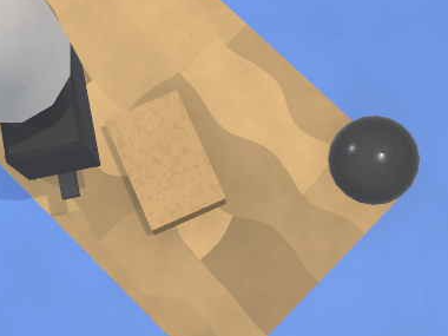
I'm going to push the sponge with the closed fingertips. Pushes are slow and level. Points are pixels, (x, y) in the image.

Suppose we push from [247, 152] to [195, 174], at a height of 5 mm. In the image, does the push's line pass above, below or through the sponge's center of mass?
Below it

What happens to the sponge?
It slides, and turns clockwise by about 15° (seen from above).
